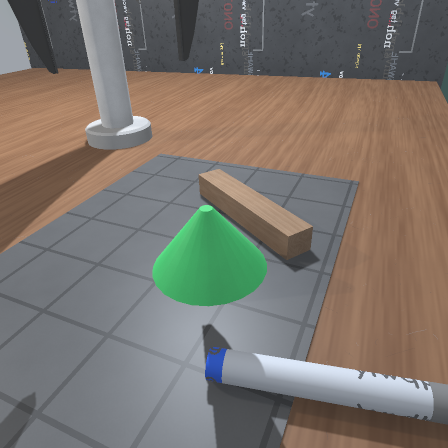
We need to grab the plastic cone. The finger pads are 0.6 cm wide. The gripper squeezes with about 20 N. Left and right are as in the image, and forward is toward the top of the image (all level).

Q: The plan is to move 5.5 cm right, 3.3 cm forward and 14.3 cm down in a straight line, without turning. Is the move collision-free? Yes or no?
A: No
